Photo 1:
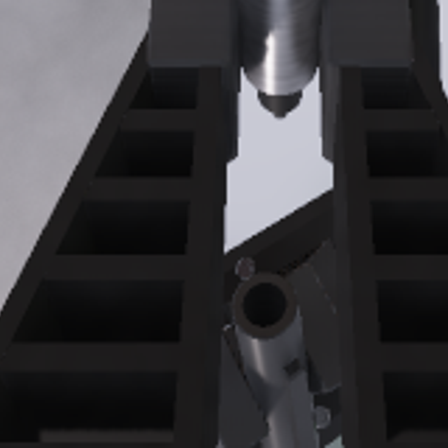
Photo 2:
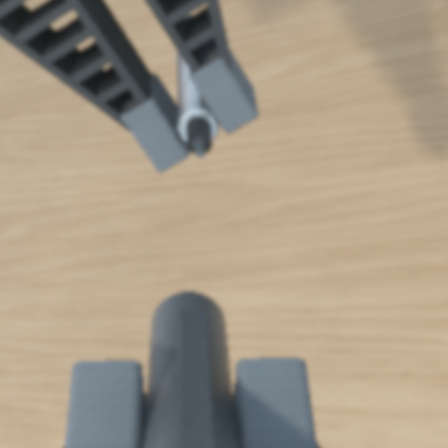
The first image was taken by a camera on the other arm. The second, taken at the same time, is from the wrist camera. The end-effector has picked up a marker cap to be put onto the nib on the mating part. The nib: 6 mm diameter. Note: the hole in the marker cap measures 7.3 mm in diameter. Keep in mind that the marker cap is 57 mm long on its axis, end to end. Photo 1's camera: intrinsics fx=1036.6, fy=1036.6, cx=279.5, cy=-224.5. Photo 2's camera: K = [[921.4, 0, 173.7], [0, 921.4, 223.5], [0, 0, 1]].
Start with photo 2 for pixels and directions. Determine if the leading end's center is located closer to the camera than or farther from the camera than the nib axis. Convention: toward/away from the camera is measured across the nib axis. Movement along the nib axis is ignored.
Closer
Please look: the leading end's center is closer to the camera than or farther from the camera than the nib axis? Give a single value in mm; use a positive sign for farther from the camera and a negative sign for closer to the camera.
-1.8
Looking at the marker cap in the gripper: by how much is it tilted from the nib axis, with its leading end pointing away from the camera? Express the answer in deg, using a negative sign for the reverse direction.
+10
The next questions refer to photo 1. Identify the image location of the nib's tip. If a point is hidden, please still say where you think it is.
(279, 112)
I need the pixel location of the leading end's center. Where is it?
(264, 304)
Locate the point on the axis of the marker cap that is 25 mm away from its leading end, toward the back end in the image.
(277, 372)
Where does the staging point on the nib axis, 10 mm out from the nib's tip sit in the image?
(279, 147)
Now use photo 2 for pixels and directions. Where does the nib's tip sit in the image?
(200, 154)
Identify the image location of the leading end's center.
(188, 324)
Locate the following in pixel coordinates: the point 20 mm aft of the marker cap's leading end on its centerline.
(189, 392)
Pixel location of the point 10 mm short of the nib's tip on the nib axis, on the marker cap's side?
(202, 176)
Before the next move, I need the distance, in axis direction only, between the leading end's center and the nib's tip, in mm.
62.3
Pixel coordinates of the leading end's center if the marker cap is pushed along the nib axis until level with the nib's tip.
(181, 147)
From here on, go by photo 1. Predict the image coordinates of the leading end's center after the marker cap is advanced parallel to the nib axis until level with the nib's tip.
(259, 139)
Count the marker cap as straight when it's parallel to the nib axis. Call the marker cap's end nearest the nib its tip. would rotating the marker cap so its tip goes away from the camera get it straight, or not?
no
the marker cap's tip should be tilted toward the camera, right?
yes
